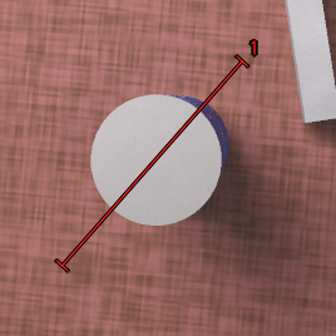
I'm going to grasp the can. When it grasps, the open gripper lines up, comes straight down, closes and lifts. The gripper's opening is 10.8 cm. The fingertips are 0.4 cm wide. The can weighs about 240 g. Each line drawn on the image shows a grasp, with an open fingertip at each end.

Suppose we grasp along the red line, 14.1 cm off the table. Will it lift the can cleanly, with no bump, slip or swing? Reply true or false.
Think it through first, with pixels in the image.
Open fingertips: [62, 265] and [242, 61]
Way in: clear.
Between the pads: nothing. They close 0.7 cm short of it.
Answer: false
